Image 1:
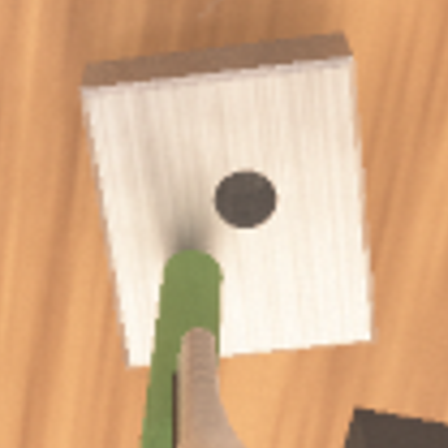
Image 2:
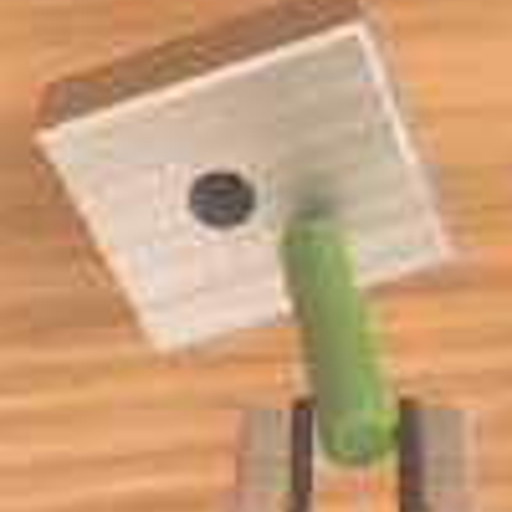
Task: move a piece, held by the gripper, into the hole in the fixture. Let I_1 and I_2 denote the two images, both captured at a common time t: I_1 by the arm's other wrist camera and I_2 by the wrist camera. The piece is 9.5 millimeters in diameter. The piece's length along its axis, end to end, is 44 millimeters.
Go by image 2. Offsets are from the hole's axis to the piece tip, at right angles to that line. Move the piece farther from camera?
No

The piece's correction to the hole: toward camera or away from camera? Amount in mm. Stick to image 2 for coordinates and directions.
Toward camera, 5.3 mm.

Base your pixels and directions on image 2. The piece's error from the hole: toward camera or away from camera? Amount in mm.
Away from camera, 5.3 mm.

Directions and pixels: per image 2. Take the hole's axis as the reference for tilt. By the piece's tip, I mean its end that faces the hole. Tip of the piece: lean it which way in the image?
Right

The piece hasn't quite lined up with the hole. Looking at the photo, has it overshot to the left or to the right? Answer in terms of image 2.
It has overshot to the right.

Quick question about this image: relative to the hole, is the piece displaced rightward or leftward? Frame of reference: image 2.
It's displaced rightward.

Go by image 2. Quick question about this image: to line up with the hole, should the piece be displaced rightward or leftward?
It should be displaced leftward.
